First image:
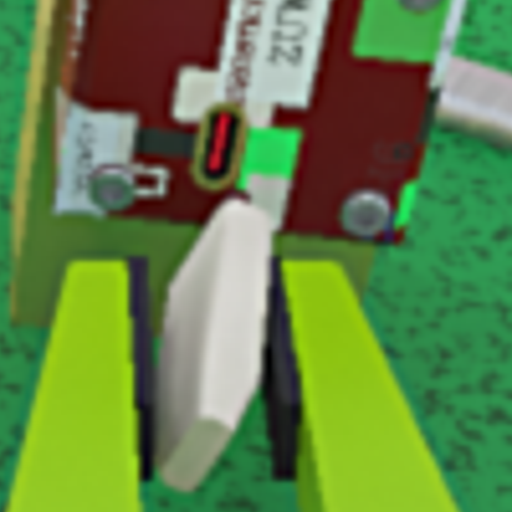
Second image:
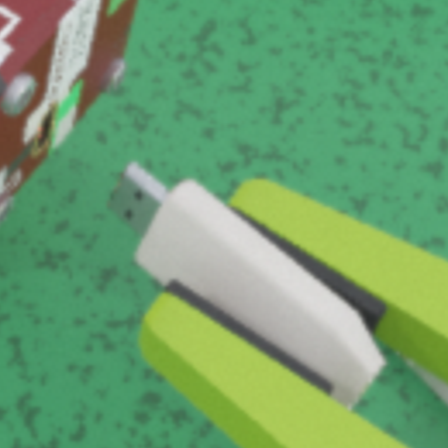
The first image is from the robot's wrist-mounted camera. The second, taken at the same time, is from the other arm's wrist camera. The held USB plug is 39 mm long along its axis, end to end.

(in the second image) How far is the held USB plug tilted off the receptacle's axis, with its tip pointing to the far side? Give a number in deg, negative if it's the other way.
4

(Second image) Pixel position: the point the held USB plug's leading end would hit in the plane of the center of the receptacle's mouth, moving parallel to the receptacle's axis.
(44, 135)

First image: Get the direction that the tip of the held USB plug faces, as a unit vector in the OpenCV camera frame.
[0.13, -0.56, 0.82]

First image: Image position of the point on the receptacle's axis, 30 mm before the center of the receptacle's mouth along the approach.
(240, 308)

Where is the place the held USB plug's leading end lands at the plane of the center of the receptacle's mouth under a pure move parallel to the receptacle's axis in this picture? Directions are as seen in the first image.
(217, 158)

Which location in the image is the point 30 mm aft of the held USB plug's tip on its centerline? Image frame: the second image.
(305, 338)

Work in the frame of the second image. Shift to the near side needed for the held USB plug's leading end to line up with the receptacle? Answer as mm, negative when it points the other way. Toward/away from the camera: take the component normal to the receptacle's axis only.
1

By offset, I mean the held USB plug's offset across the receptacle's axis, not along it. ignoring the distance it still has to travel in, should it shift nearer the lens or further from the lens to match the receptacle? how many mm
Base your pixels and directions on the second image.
nearer the lens, 1 mm

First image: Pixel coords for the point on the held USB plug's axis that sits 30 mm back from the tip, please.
(203, 393)

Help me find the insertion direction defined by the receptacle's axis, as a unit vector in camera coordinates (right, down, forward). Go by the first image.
[0.00, -0.58, 0.82]

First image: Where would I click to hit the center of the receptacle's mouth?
(219, 145)

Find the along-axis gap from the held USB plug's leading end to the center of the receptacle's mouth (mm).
12 mm

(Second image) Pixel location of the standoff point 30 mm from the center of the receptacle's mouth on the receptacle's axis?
(242, 256)

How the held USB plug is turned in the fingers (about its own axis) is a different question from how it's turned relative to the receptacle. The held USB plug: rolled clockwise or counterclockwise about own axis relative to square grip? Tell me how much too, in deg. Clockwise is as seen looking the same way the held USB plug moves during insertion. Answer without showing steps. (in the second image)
clockwise, 25°

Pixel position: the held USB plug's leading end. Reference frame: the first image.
(225, 219)

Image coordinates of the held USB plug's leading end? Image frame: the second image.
(120, 184)

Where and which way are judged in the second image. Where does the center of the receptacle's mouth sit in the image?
(45, 129)

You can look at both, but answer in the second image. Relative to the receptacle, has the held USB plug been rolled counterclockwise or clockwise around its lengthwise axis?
clockwise

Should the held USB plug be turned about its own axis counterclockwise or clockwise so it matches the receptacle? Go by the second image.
counterclockwise

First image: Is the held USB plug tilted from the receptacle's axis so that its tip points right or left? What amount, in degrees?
right, 7°

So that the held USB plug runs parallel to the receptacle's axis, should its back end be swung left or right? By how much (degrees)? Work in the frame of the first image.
right, 7°

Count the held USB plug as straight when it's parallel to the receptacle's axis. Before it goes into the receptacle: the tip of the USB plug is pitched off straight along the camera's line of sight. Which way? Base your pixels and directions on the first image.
Away from the lens

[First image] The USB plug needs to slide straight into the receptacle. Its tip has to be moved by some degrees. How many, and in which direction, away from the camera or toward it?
2 degrees, toward the camera.

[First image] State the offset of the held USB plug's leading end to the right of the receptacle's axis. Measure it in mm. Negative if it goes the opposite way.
0
